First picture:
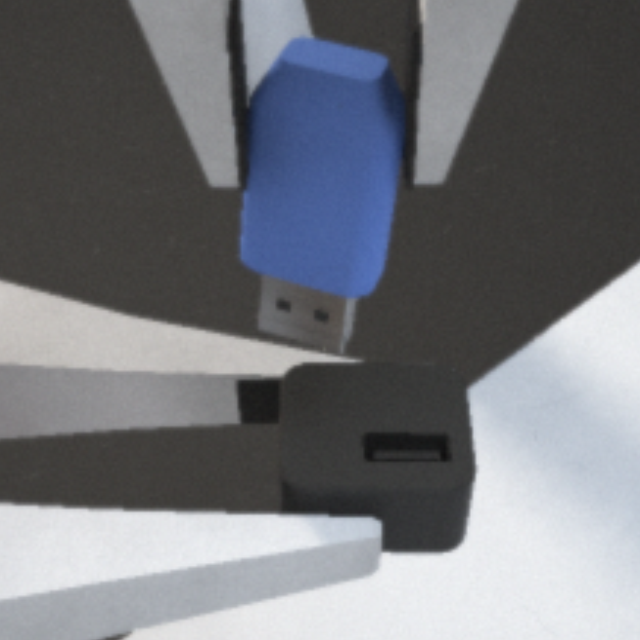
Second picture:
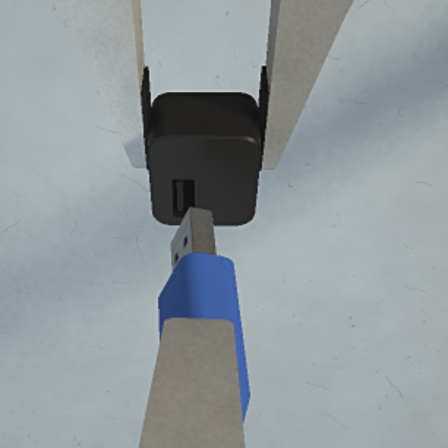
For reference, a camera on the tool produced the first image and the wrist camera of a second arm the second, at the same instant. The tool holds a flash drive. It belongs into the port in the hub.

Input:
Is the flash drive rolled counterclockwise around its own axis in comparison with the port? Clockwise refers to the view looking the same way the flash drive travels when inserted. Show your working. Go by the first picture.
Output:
Across its leading end, its midline runs from (263, 320) to (346, 344)
Matched to the port, that would run from (260, 329) to (348, 334)
So it's rolled about 19° clockwise
Final answer: no
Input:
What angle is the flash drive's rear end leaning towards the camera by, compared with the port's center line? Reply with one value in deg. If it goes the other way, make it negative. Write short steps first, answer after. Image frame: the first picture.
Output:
If it were straight, the flash drive would be seen about 43° from end-on
It's seen about 48° from end-on
Its rear end leans 48 - 43 = 5° farther from the camera, so its leading end points closer to the camera
Final answer: -5
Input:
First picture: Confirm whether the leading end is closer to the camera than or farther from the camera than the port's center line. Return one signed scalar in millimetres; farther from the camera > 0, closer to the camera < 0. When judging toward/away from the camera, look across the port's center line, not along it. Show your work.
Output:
The first picture: leading end at (304, 332), port at (407, 447)
The second picture: leading end at (190, 227), port at (183, 199)
Let g be the gap along the axis, d the offset away from the first picture's camera, and s the offset to the right in the first picture
s ≈ -15.2 mm
In the first picture it looks 13.9 mm out along the axis: 0.62 g + 0.78 d + 0.05 s = 13.9
In the second picture it looks 1.5 mm across the axis (right is positive): 1.0 d - 0.02 s = 1.5
Solving: g = 22.1 mm, d = 1.2 mm
Final answer: 1.2
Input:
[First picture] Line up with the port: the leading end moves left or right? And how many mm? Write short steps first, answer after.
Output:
Leading end at (304, 332), port at (407, 447)
Gap along the axis ≈ 22.2 mm
Pushed straight in, it lands at (304, 434)
Its miss has a component of 103.5 px left
Scale that way ≈ 6.81 px/mm
Offset = 103.5 / 6.81 = 15.2 mm
Final answer: right, 15.2 mm
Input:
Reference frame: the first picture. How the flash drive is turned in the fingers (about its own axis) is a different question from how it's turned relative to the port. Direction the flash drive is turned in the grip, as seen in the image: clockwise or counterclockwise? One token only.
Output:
clockwise
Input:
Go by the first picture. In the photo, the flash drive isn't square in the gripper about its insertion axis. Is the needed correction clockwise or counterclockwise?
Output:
Counterclockwise
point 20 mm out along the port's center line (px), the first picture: (416, 355)
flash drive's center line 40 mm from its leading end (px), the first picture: (332, 74)
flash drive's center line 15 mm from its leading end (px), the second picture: (195, 294)
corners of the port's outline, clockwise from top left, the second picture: (171, 179), (194, 179), (195, 217), (173, 217)
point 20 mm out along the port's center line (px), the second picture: (180, 266)
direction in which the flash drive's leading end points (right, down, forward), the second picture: [-0.05, -0.79, 0.61]
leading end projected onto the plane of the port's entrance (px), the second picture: (192, 150)
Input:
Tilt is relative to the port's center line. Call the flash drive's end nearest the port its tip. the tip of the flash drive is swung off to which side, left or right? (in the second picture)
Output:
left
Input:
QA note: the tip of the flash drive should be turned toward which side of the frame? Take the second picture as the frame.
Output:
Right
